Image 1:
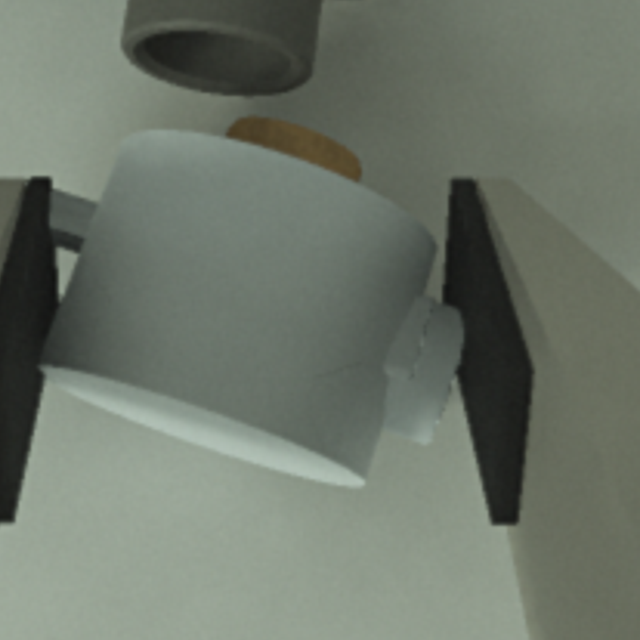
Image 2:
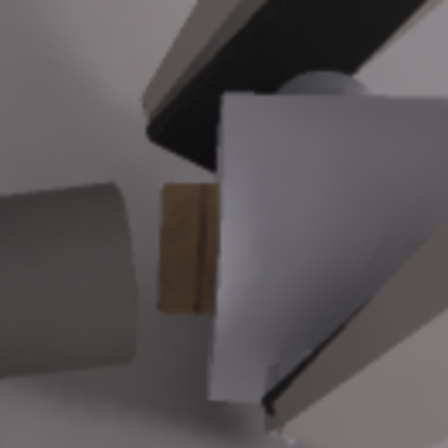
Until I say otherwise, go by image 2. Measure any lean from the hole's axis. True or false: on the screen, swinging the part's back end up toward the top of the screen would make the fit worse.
False
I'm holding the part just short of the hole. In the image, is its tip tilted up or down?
Up
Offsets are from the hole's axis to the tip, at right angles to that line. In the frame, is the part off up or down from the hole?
up
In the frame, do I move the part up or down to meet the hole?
down
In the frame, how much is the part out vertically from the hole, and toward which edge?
2.0 mm, toward the top edge
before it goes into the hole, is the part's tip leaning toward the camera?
no
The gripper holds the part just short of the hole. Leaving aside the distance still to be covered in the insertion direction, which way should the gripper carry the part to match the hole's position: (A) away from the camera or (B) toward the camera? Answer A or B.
B
